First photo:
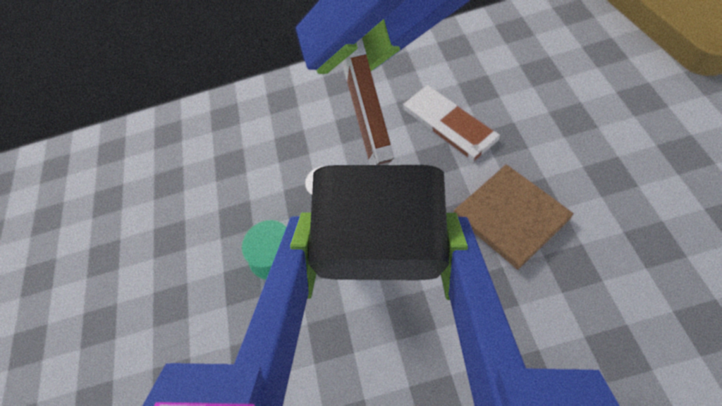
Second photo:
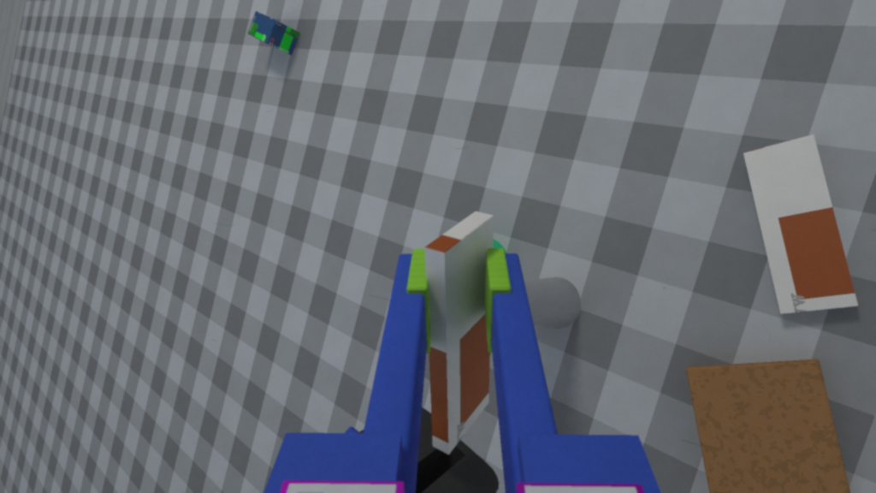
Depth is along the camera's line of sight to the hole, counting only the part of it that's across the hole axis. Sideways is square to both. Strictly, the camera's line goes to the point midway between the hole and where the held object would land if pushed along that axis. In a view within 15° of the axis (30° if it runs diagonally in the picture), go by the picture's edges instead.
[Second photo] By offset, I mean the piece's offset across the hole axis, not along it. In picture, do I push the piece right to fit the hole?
No
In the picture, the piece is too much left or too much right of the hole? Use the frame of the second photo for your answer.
Too much right
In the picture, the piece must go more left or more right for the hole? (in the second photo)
More left
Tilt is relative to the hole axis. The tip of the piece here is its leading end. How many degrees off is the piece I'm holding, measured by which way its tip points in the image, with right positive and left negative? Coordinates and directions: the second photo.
19°
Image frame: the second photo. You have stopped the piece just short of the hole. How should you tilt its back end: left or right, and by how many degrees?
Right, 19°
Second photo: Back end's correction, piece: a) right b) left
a
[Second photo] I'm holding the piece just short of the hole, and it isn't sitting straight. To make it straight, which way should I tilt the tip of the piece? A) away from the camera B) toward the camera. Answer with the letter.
B
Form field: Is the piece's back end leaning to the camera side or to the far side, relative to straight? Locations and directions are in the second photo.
The back end leans 12° to the camera side.
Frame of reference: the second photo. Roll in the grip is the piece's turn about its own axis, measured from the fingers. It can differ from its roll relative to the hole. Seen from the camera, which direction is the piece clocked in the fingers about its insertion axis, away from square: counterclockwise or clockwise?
clockwise
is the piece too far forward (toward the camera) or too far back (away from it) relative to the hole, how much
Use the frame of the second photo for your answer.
too far back, 8.3 mm
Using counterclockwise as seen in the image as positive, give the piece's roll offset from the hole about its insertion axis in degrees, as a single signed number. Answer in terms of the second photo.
5
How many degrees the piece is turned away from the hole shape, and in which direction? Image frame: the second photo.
5° counterclockwise
